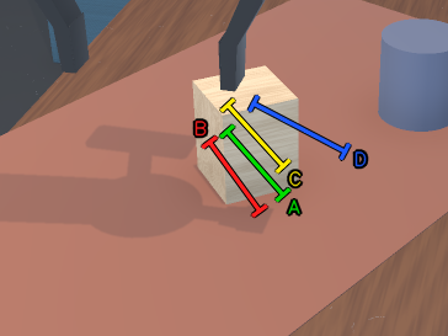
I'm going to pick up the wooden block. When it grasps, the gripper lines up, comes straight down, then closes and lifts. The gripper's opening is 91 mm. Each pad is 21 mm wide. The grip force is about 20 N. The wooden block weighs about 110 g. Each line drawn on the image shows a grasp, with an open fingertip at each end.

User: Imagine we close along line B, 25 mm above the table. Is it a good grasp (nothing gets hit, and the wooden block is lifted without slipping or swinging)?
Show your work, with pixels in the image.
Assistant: Open fingertips: (209, 142) and (259, 210)
Way in: a finger hits the wooden block at (198, 88).
Answer: No
